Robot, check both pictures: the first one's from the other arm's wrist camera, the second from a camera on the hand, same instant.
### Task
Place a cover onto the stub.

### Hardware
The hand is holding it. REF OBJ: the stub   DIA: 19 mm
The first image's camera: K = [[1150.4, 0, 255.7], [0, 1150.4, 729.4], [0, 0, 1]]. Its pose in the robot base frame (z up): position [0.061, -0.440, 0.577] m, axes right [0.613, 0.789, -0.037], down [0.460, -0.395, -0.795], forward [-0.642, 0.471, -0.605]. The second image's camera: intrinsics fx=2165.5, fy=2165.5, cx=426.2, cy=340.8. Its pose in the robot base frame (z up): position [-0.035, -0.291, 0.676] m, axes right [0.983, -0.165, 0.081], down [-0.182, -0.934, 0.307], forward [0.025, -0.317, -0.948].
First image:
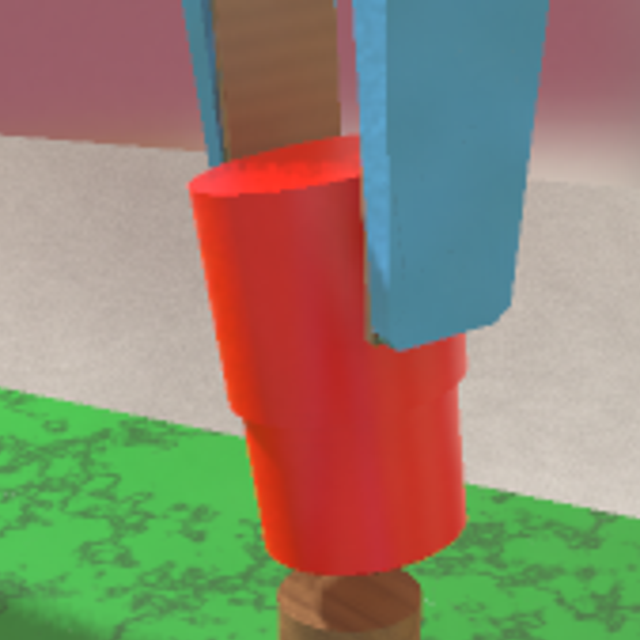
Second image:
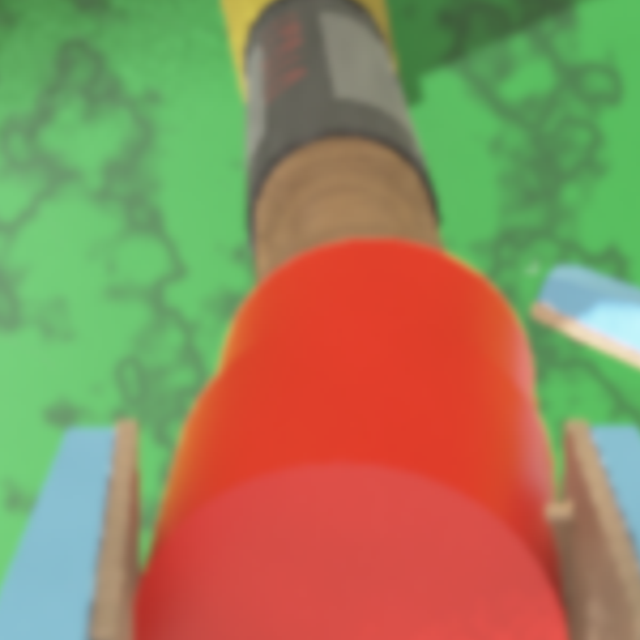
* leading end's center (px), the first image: (364,529)
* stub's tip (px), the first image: (349,593)
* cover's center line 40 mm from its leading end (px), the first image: (322,191)
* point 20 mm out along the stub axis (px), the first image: (351,449)
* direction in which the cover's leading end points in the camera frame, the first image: [0.17, 0.81, 0.56]
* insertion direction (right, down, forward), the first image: [0.04, 0.80, 0.61]
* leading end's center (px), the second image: (377,383)
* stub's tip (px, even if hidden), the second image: (369,372)
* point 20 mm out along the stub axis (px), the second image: (383,454)
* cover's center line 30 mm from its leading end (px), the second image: (357,561)
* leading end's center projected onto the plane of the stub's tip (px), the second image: (371,349)
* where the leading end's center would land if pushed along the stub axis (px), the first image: (363,589)
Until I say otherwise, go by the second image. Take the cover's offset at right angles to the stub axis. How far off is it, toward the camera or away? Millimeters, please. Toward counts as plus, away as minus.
+2.0 mm
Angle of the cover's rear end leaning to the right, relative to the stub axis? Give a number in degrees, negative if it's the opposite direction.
-7
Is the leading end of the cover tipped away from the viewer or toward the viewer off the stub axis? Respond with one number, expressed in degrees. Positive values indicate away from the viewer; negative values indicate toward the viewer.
-4
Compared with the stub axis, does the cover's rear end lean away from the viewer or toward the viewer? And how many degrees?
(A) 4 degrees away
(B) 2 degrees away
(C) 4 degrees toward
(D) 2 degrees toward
A
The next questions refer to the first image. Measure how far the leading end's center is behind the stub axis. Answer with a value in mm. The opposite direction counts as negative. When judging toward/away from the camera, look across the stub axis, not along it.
1.0
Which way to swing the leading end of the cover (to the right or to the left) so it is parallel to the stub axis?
left
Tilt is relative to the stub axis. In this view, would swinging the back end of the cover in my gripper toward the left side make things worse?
Yes
